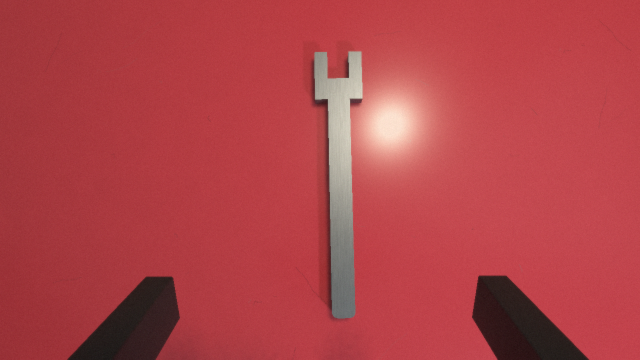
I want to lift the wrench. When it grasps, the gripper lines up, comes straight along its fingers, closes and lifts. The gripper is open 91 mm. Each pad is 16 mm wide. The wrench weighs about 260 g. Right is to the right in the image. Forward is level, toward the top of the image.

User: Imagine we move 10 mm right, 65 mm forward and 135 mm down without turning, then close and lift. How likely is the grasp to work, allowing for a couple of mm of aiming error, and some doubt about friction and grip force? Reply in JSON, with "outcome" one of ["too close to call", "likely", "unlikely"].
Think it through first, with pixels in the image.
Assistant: Open fingertips: [275, 164] and [401, 163]
Their height above the table: 9 mm
Way in: clear.
The fingers overlap it by 5 mm from their tips.
Width at the pads: 15 mm
Once gripped, the pads press on it head-on.
Weight: about 260 g
Center of mass: [340, 167]
The pads can hold that.
Answer: {"outcome": "likely"}

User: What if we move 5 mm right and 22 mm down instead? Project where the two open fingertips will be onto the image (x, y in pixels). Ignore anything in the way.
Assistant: [215, 285] and [461, 284]

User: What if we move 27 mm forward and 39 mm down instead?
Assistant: [219, 213] and [431, 212]
